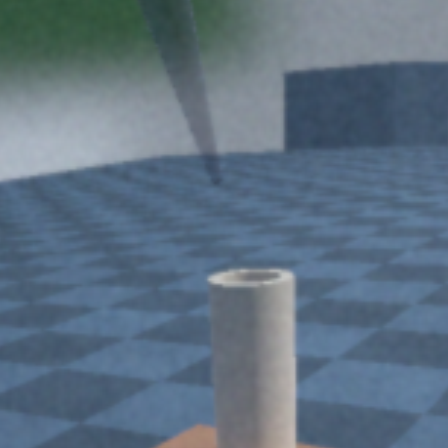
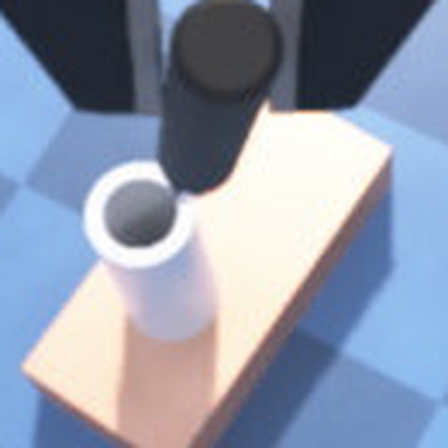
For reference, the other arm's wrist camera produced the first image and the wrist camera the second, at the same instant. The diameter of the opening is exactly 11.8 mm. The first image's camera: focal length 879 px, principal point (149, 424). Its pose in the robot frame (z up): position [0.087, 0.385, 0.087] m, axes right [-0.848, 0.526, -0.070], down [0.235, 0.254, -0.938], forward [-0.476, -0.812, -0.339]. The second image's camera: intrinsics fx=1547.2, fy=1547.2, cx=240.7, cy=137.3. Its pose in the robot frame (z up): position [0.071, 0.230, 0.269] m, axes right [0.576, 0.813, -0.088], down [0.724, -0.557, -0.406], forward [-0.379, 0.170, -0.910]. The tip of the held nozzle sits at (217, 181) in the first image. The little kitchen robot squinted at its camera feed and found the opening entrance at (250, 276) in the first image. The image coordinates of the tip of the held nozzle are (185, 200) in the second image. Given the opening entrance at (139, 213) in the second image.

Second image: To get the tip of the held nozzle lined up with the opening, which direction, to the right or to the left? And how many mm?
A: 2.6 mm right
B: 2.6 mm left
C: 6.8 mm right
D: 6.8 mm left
D
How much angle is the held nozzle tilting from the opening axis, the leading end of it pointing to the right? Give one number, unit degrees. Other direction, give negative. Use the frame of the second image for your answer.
-4
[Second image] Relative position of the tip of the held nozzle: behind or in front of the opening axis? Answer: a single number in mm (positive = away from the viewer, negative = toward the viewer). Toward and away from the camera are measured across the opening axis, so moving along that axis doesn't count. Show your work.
The second image: leading end at (185, 200), opening at (139, 213)
The first image: leading end at (217, 181), opening at (250, 276)
Let g be the gap along the axis, d the offset away from the second image's camera, and s the offset to the right in the second image
s ≈ 6.8 mm
In the second image it looks -0.7 mm out along the axis: 0.39 g + 0.92 d - 0.03 s = -0.7
In the first image it looks 16.8 mm out along the axis: 0.98 g + 0.07 d - 0.17 s = 16.8
Solving: g = 18.9 mm, d = -8.6 mm
Answer: -8.6
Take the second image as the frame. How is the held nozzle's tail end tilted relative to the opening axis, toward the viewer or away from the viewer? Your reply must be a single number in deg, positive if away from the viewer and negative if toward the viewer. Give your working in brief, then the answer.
Leading end at (185, 200)
50 mm back along its center line: (203, 133)
If it were straight, that would be at (129, 27)
The difference has a component of 116.0 px toward the viewer
At about 8.4 px/mm, that's 116.0 / 8.4 = 13.8 mm
Its tail end leans asin(13.8 / 50) = 16° that way, so its leading end points away from the viewer
Answer: -16
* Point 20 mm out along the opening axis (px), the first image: (247, 169)
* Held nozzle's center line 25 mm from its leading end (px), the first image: (174, 34)
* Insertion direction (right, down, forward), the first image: [0.07, 0.94, 0.34]
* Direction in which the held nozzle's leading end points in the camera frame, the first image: [0.31, 0.83, 0.45]
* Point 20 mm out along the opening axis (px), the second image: (118, 161)
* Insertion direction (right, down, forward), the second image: [0.09, 0.41, 0.91]
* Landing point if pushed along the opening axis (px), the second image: (200, 247)
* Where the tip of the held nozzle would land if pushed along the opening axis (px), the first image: (221, 288)
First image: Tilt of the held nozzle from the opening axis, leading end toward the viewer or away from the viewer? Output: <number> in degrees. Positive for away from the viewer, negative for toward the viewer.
10
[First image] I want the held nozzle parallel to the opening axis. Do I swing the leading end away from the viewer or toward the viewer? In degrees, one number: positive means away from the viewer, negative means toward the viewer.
-10
